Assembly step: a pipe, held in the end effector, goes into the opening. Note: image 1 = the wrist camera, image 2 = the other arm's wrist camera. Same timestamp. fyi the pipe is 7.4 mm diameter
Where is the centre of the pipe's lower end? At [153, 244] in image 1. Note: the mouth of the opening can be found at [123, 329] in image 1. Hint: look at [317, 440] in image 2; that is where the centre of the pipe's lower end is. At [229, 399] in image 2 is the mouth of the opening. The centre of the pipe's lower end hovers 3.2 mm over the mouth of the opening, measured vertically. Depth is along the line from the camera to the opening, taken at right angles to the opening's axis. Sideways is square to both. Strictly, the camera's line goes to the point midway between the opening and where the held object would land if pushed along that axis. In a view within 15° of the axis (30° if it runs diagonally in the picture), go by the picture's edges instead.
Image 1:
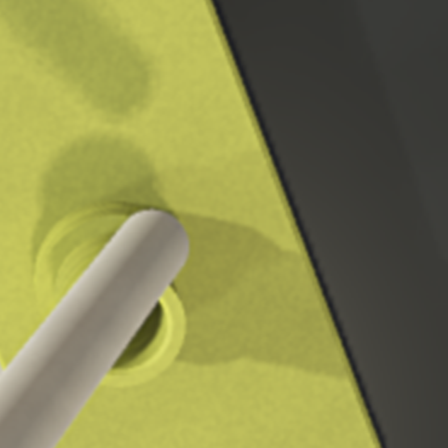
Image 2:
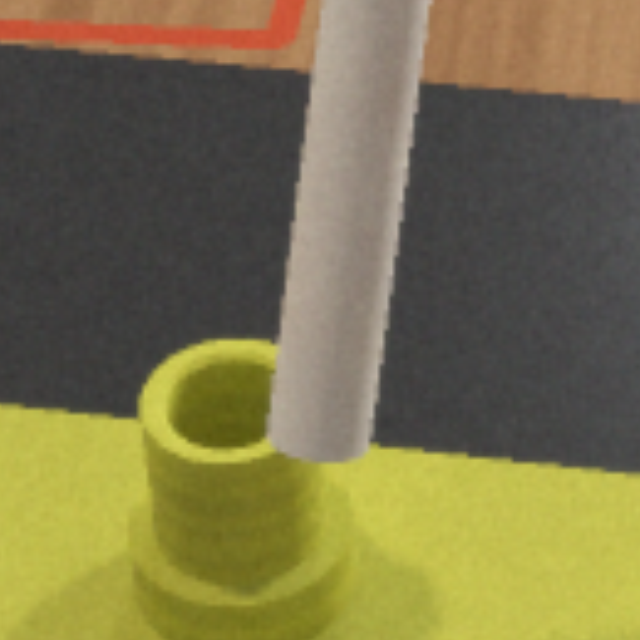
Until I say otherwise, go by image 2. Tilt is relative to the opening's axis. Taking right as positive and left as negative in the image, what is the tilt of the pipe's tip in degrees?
-11°
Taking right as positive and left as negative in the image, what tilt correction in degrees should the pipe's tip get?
11°
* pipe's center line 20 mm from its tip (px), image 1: [95, 321]
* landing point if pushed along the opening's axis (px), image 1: [150, 235]
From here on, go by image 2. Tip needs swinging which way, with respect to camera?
Away from the camera.
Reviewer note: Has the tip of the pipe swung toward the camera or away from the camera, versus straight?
The tip has swung 19° toward the camera.
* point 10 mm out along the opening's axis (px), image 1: [132, 364]
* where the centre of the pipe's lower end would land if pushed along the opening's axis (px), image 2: [320, 473]
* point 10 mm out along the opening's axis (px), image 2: [219, 297]
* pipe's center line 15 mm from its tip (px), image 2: [343, 244]
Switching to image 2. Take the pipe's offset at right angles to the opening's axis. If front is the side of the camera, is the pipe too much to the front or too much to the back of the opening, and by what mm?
Too much to the front, 8.6 mm.
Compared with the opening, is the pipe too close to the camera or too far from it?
Too close
